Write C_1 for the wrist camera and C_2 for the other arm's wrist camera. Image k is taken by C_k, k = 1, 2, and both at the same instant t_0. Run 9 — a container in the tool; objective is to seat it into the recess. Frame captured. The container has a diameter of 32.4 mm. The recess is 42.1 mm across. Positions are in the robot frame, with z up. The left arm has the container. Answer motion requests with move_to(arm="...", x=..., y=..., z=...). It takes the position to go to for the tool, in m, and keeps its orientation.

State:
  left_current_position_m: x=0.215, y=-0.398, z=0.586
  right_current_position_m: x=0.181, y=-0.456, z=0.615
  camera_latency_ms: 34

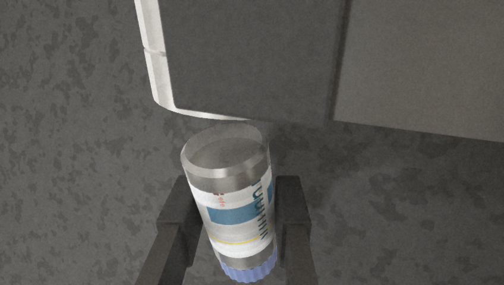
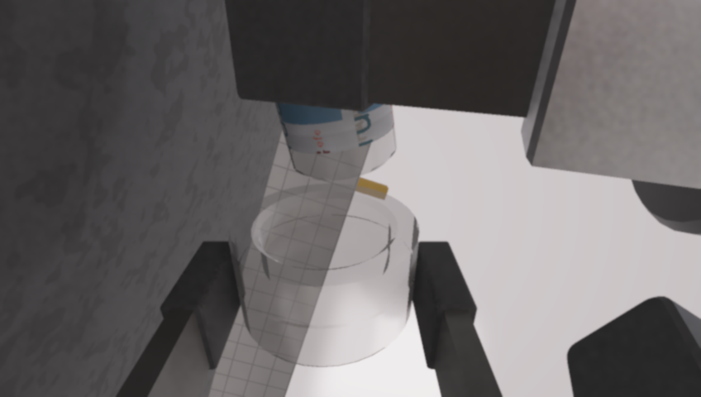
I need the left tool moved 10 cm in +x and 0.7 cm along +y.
move_to(arm="left", x=0.315, y=-0.391, z=0.586)

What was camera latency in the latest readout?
34 ms
